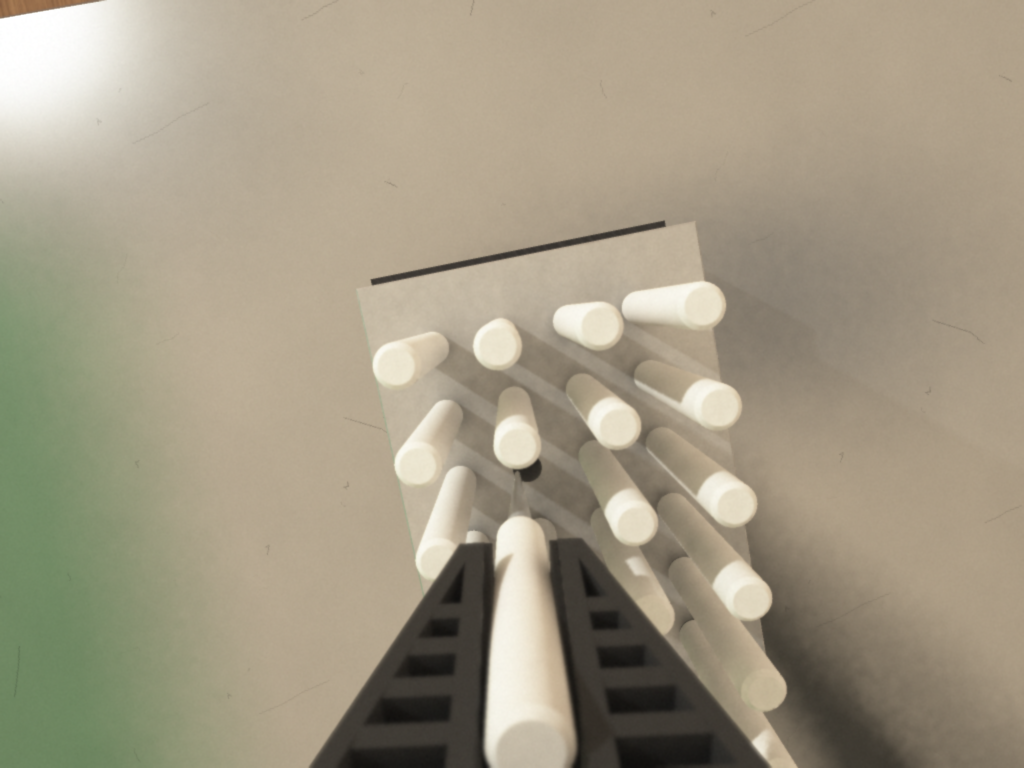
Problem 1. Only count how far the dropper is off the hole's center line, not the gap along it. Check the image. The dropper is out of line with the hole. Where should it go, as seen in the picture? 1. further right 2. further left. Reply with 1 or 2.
1
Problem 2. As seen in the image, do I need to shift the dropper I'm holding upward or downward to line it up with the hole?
downward
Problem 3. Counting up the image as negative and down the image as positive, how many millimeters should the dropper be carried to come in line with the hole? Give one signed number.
+1.3 mm
